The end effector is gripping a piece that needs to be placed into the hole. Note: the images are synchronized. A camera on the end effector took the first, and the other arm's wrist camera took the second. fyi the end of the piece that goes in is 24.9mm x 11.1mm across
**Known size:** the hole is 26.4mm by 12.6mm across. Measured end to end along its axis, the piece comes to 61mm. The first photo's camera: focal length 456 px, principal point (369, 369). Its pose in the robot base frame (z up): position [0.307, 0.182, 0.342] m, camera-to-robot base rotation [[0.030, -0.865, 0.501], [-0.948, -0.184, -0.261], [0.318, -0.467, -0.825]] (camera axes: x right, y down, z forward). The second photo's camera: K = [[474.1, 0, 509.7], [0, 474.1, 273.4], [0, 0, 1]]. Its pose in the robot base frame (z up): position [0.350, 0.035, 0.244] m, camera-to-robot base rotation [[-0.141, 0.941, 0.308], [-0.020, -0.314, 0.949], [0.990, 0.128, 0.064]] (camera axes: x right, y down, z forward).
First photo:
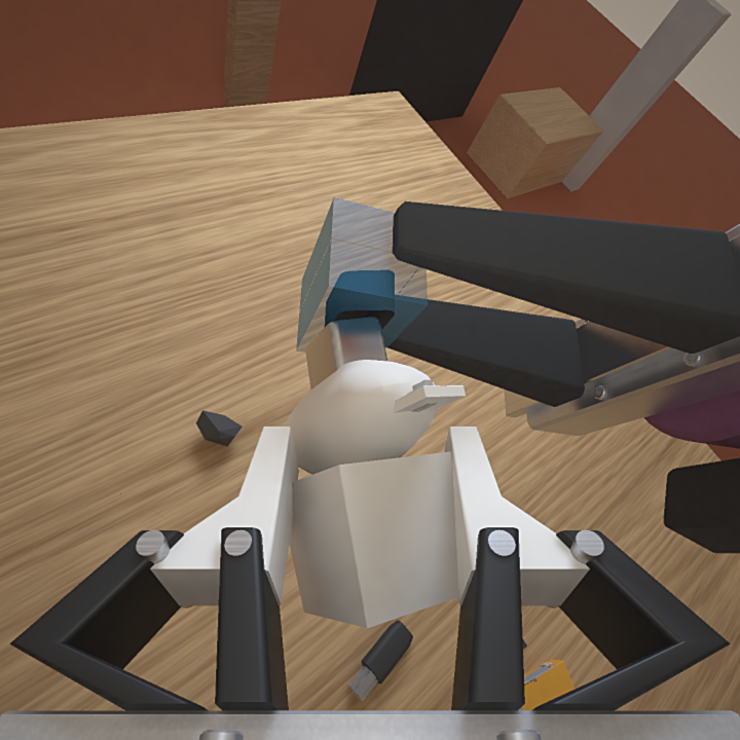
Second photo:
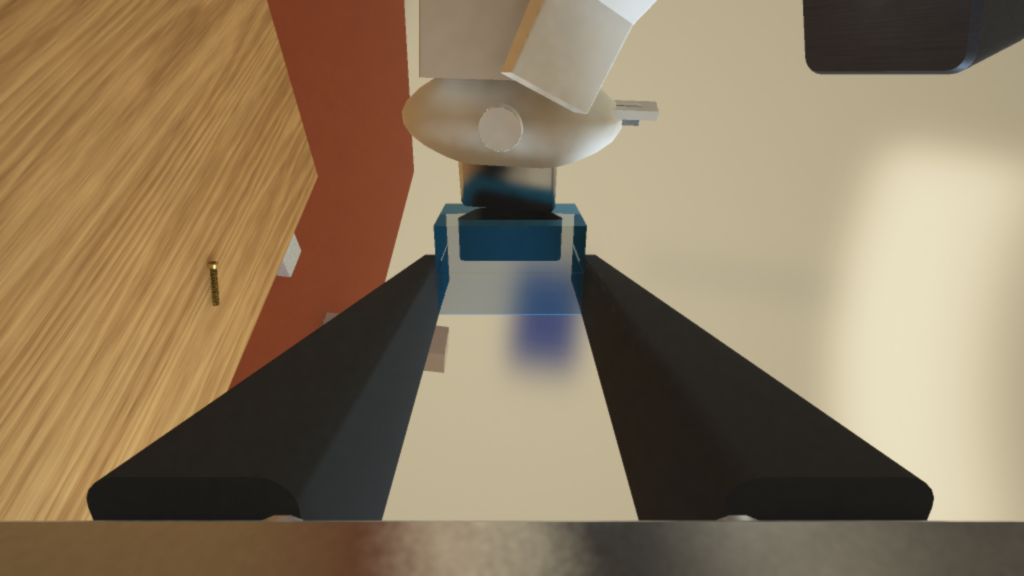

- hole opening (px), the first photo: (354, 330)
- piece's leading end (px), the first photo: (336, 335)
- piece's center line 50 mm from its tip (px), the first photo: (371, 548)
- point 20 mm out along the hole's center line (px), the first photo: (352, 406)
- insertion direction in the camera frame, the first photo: [0.02, -0.93, 0.36]
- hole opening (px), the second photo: (510, 213)
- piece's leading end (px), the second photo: (510, 200)
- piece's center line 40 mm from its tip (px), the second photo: (509, 35)
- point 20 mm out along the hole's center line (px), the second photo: (510, 134)
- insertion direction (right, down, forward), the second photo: [0.00, 0.93, 0.37]
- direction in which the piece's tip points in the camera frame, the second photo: [0.01, 0.83, 0.55]
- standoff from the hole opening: 2.3 mm
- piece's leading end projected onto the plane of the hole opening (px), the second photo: (510, 209)
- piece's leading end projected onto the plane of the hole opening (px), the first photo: (337, 327)

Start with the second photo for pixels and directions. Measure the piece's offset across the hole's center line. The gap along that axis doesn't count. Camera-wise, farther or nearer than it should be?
Farther

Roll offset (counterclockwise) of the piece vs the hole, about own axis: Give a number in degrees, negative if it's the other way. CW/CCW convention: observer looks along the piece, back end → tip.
-11

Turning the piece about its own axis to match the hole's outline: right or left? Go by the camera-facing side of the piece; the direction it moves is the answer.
right

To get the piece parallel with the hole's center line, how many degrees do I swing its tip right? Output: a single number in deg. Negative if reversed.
-1

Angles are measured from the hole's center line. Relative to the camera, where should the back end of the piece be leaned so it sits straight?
Away from the camera

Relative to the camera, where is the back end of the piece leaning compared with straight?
Toward the camera

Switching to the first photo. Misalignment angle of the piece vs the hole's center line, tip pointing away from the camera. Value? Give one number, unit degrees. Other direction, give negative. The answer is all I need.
-4

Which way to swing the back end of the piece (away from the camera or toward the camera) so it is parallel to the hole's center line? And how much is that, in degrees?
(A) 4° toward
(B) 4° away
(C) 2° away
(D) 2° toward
A

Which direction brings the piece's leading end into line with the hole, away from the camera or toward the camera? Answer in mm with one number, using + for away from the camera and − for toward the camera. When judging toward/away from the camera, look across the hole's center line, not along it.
1.4

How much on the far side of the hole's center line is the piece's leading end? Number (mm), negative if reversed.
-1.4
